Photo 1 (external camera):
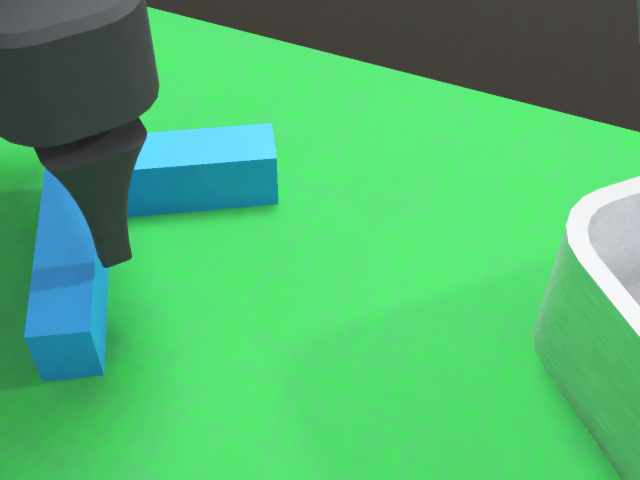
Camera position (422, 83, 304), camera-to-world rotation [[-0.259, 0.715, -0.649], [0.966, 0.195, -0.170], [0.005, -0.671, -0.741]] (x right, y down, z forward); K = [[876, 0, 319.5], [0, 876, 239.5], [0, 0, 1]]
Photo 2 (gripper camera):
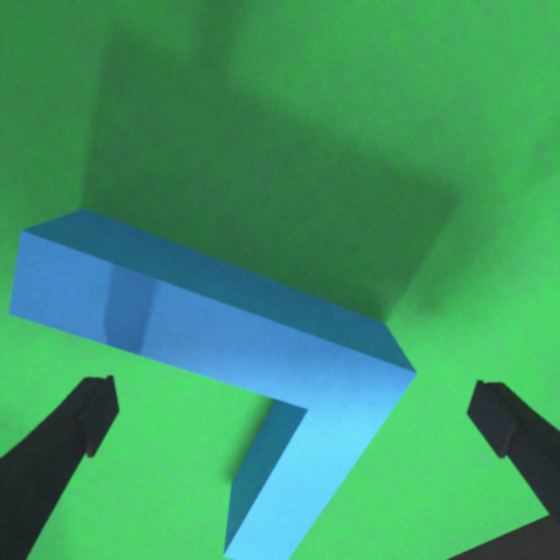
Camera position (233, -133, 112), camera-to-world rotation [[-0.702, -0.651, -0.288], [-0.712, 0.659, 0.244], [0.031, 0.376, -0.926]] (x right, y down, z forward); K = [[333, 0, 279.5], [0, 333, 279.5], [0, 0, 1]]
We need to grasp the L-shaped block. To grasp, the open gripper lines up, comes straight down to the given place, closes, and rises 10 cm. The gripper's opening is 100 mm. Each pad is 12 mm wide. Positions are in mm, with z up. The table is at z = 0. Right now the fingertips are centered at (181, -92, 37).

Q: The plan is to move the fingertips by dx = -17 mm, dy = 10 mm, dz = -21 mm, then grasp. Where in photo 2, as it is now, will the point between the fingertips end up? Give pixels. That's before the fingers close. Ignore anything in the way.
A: (305, 394)

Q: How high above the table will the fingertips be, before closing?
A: 16 mm

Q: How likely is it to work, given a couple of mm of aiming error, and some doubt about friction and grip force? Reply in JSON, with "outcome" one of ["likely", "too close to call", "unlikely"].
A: {"outcome": "likely"}

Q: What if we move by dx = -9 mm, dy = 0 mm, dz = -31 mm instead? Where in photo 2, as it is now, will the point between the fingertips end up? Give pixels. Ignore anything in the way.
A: (308, 350)
